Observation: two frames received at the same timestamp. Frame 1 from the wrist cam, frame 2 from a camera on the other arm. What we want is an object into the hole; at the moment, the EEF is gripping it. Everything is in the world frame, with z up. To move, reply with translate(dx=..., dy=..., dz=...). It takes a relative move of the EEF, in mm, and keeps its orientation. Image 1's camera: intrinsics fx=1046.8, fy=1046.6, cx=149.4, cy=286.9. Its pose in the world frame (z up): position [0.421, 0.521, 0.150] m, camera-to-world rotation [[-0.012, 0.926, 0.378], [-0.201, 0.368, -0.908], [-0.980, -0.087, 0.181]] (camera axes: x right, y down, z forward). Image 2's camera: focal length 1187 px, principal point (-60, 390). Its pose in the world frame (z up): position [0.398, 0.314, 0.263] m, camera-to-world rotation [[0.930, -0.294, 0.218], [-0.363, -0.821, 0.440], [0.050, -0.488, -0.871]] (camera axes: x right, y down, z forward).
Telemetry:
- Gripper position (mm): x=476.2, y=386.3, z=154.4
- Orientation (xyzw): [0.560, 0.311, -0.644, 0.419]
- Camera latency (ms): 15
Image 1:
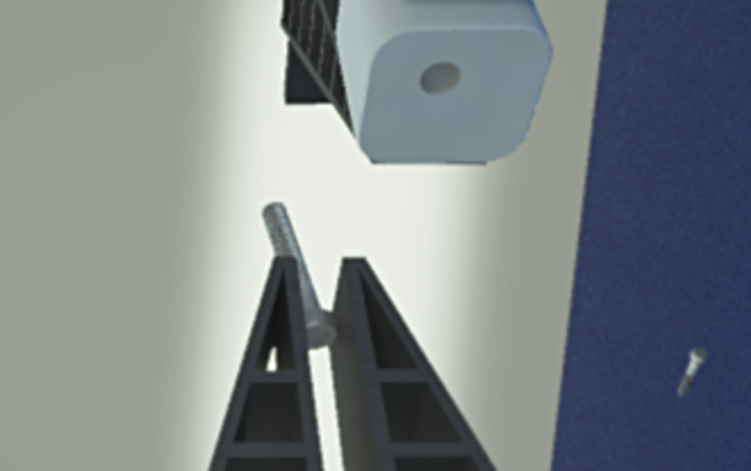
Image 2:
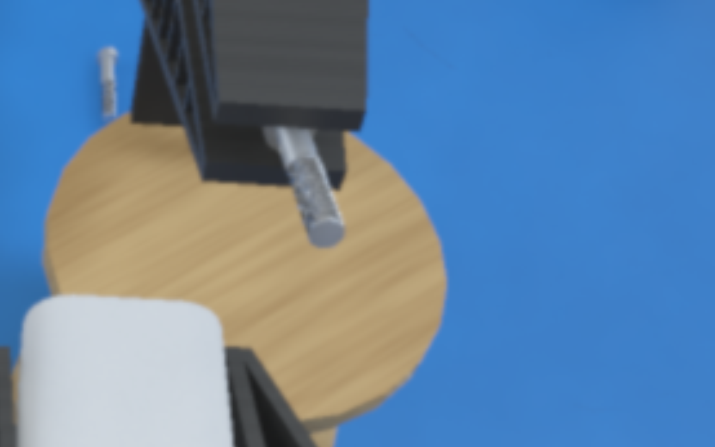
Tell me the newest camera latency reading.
15 ms
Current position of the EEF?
x=476.2, y=386.3, z=154.4
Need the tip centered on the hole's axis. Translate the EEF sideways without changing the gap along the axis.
translate(dx=-21.9, dy=6.5, dz=-21.8)
